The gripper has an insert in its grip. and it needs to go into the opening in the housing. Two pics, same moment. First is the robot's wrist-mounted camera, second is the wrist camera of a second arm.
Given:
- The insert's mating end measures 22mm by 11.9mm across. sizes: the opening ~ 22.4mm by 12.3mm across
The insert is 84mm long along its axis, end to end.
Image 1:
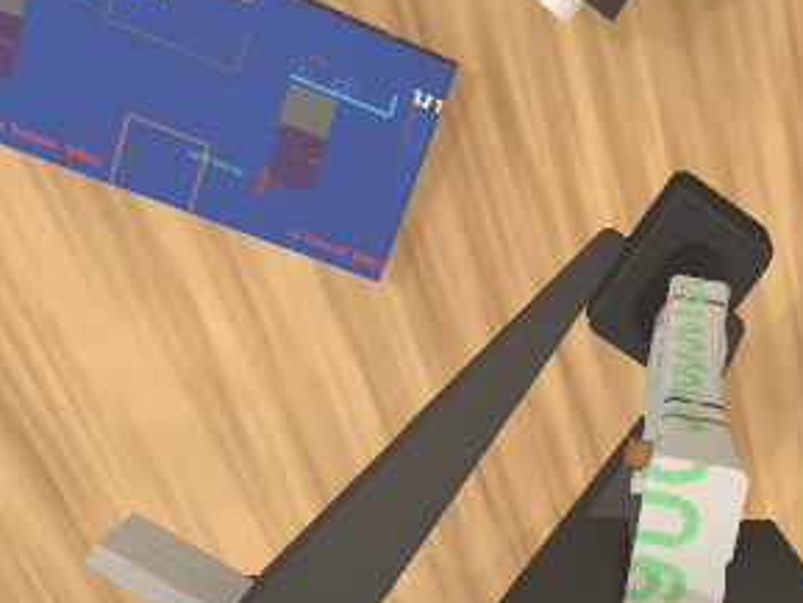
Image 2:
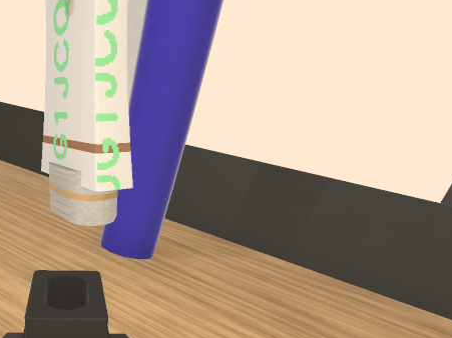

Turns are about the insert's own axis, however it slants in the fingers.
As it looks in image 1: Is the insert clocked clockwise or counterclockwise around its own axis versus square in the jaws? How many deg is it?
Clockwise, 9 deg
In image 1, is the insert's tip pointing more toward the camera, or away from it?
Away
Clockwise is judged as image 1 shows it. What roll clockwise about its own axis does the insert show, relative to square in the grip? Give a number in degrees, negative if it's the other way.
9
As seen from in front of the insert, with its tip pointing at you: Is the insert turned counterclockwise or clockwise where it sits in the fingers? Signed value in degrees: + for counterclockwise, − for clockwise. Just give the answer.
9
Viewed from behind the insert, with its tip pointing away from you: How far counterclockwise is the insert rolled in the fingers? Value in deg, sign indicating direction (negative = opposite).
-9
